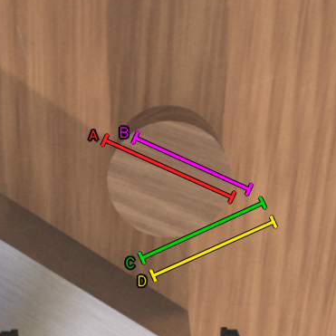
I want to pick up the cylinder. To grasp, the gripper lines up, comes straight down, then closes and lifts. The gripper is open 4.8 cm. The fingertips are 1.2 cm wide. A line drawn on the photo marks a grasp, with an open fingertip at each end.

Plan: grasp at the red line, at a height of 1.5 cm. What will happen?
It's held firmly, and lifts cleanly.
